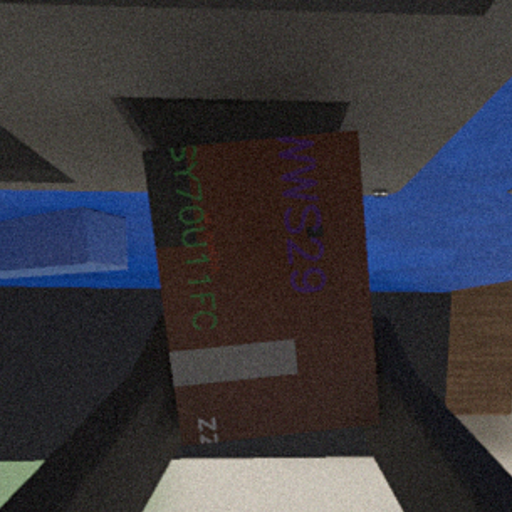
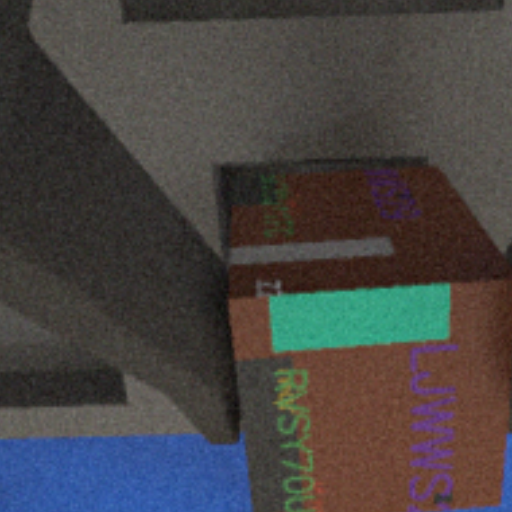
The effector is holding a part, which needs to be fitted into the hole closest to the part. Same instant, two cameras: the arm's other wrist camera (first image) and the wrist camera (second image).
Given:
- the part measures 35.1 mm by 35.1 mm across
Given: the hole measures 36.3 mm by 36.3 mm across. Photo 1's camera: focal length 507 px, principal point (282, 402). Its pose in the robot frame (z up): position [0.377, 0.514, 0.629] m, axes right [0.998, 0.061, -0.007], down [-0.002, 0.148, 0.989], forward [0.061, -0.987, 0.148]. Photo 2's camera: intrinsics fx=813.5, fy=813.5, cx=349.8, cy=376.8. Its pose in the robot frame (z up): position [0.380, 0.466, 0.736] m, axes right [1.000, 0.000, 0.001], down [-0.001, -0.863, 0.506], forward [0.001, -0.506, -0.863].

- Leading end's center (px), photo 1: (252, 172)
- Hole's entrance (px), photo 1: (237, 142)
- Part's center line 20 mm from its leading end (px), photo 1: (263, 277)
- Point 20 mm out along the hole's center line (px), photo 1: (237, 248)
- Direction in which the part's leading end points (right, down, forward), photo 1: [-0.10, -0.98, -0.15]
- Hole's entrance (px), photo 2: (324, 260)
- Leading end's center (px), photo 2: (340, 267)
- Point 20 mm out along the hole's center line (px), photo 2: (321, 306)
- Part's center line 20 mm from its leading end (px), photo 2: (352, 315)
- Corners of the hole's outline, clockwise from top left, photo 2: (217, 168), (422, 161), (419, 343), (238, 348)
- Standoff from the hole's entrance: 6 mm
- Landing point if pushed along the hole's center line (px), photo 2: (340, 255)
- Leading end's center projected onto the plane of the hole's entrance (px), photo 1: (252, 141)
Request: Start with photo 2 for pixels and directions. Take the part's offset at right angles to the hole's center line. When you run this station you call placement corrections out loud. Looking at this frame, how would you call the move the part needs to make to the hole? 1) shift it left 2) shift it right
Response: 1
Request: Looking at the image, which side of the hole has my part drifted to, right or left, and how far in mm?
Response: Right, 3 mm
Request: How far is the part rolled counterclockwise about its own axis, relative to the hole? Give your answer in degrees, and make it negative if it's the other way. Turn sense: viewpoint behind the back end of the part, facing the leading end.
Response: 0
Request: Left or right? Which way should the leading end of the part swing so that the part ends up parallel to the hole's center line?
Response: Right
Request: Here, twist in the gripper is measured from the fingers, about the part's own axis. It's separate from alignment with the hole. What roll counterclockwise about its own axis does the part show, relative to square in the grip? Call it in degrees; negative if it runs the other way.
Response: -1
